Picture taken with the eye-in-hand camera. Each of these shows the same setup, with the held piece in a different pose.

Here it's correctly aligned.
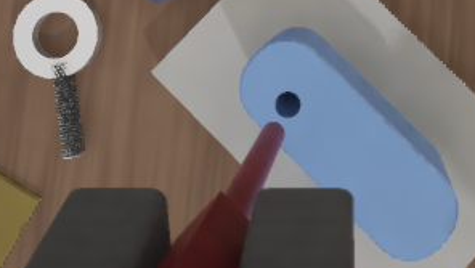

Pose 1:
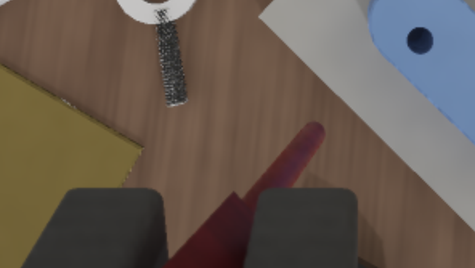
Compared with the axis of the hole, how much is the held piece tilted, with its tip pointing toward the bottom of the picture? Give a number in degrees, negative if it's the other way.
0
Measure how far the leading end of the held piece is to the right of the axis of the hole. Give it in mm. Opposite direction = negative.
-21.8
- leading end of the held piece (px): (313, 133)
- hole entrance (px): (420, 40)

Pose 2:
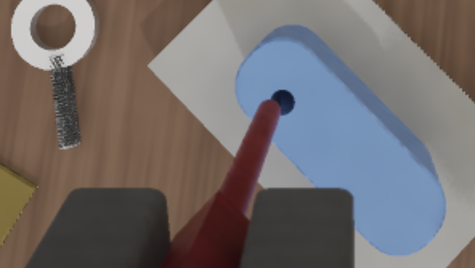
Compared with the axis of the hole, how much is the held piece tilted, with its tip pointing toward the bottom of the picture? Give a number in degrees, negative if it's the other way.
-4
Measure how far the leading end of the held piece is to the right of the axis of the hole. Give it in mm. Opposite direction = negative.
0.5
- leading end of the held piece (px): (269, 111)
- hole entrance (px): (282, 102)
